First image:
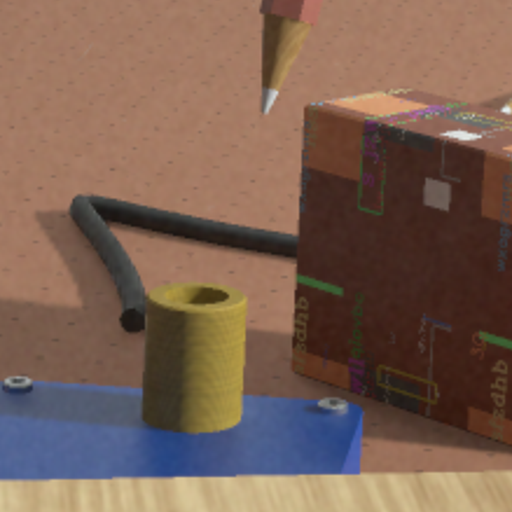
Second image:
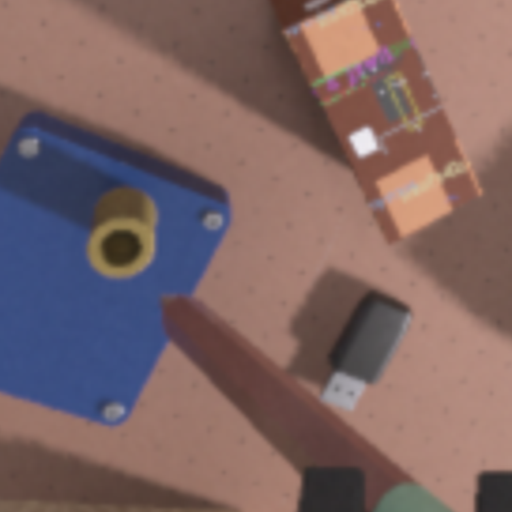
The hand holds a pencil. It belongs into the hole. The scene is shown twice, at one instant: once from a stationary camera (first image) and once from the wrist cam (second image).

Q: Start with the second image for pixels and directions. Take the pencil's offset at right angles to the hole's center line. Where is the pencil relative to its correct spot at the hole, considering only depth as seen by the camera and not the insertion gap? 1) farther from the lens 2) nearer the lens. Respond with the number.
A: 2

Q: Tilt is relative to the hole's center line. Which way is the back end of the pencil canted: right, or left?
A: It's canted right.

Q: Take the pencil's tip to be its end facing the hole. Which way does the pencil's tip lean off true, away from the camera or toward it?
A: Away

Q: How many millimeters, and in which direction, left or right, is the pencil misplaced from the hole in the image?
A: 11.0 mm, right

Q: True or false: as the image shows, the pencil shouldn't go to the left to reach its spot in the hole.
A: False
